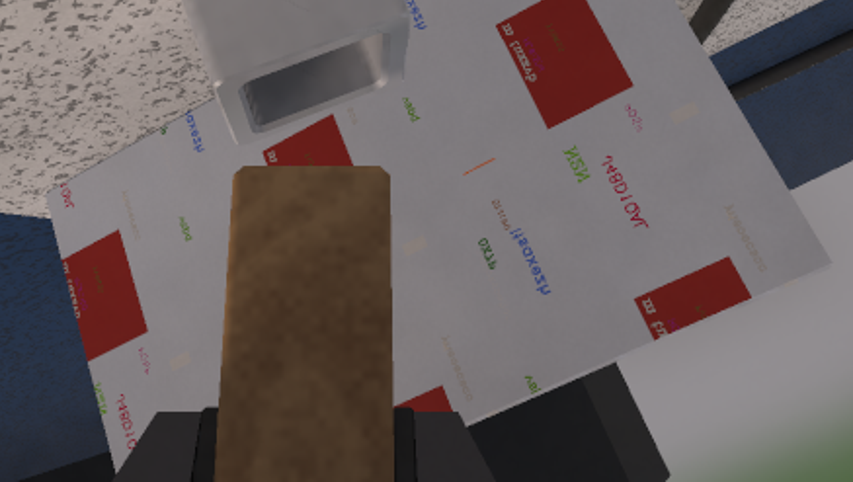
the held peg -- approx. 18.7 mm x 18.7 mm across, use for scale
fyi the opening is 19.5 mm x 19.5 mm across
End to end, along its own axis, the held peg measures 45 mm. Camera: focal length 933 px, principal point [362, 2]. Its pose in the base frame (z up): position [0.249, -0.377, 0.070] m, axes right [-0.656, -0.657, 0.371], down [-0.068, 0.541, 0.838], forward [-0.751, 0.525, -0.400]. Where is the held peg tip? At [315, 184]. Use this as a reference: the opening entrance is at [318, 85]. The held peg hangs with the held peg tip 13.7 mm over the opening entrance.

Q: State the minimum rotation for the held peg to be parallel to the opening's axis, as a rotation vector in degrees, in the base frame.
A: [15, -16, 0]

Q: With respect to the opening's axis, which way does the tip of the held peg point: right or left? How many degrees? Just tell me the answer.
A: Right, 22°

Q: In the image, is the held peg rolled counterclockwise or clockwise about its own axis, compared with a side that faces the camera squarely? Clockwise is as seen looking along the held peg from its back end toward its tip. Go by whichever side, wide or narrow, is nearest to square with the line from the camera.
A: Counterclockwise

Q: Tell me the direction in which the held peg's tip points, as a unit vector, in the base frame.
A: [-0.27, -0.25, -0.93]

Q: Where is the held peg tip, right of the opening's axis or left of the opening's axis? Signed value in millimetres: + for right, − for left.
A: -5.1

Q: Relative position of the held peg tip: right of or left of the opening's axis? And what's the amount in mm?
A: Left, 5.1 mm

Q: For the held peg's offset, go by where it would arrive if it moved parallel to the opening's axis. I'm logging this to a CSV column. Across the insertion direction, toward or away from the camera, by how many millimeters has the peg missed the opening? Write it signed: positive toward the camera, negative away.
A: 4.2

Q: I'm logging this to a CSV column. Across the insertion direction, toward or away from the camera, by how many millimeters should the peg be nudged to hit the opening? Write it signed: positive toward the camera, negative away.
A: -4.2

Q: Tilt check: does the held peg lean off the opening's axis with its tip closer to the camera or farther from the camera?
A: Farther

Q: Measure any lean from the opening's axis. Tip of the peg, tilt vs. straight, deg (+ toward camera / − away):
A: -2°

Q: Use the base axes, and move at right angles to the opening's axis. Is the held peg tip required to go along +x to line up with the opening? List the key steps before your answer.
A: Move right ≈ 5.1 mm, along [-0.66, -0.75, 0.00]
Move farther from the camera ≈ 4.2 mm, along [-0.75, 0.66, 0.00]
x: 5.1 × -0.66 + 4.2 × -0.75 = -6.5 mm
Answer: No
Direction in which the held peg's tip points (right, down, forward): [0.00, -0.90, 0.44]
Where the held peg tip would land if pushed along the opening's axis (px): [279, 90]
